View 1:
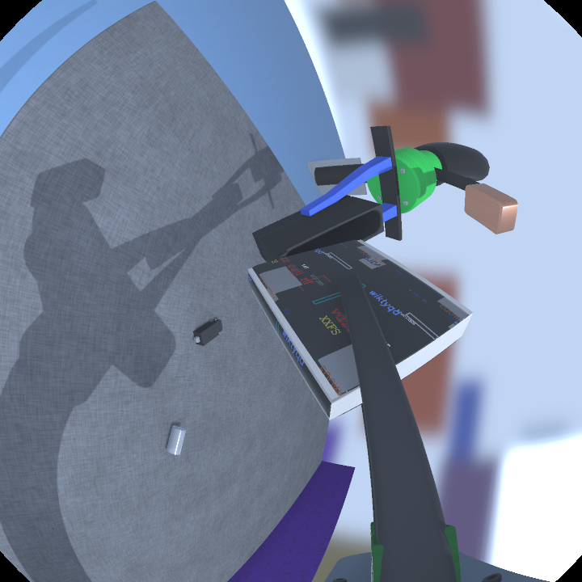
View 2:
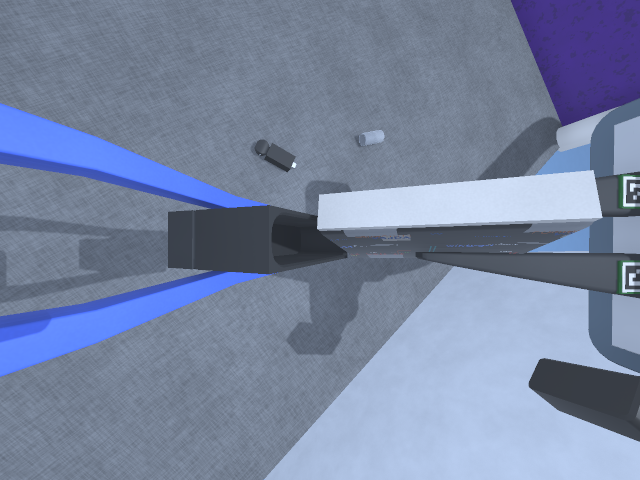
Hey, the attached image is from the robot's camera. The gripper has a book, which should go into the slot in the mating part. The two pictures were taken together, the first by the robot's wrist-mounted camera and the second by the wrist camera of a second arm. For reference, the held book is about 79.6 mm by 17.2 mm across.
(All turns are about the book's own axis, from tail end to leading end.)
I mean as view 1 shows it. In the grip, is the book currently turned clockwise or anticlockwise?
clockwise
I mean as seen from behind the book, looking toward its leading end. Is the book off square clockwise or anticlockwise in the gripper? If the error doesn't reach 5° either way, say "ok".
clockwise
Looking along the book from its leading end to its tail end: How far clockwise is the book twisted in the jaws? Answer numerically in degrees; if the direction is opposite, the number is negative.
-12
